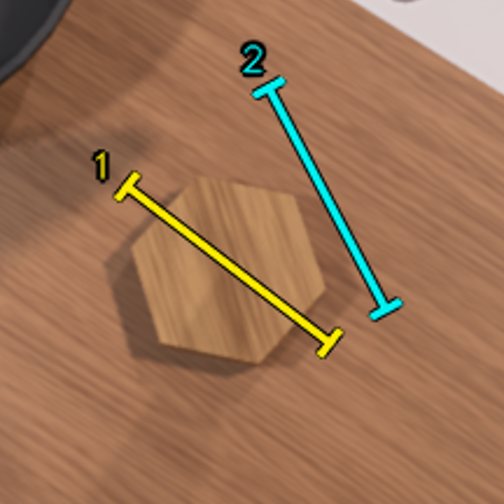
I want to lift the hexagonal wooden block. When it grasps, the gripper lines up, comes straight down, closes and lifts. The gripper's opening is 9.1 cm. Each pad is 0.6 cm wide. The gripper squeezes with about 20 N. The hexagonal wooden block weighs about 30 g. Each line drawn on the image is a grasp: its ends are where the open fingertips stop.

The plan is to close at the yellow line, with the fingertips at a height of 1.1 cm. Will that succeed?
Yes.
